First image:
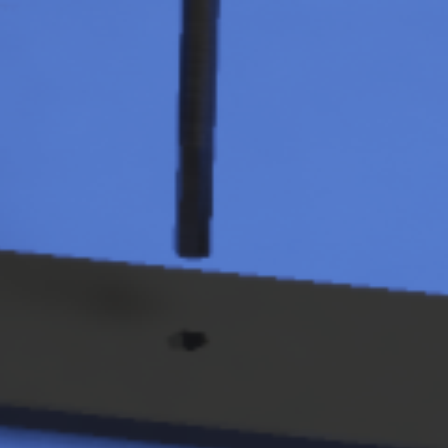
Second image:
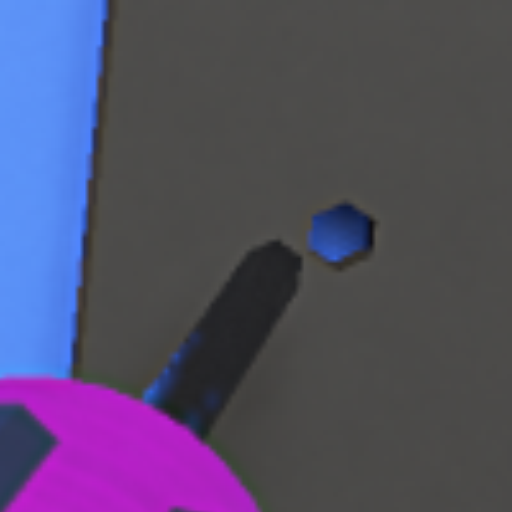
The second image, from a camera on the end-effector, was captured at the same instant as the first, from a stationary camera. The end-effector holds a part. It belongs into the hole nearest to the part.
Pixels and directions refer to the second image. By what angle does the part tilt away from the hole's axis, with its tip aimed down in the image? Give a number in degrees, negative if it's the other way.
0
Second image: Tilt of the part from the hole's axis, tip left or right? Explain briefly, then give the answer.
Tip at [274, 268]
30 mm back along its center line: [175, 417]
If it were straight, that would be at [342, 427]
The difference has a component of 165.0 px left
At about 22.43 px/mm, that's 165.0 / 22.43 = 7.4 mm
Its rear end leans asin(7.4 / 30) = 14° that way, so its tip points right
=> right
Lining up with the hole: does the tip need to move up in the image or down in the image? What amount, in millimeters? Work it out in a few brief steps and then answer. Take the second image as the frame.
Tip at [274, 268], hole at [342, 236]
Gap along the axis ≈ 6.1 mm
Pushed straight in, it lands at [263, 242]
Its miss has a component of 6.2 px down in the image
Scale that way ≈ 17.7 px/mm
Offset = 6.2 / 17.7 = 0.4 mm
=> up, 0.4 mm
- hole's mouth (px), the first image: [187, 340]
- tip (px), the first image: [192, 256]
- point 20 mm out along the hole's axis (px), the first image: [181, 131]
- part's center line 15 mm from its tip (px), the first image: [197, 86]
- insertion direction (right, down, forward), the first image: [0.06, 0.87, 0.49]
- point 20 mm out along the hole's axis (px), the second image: [391, 328]
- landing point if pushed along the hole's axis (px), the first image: [193, 318]
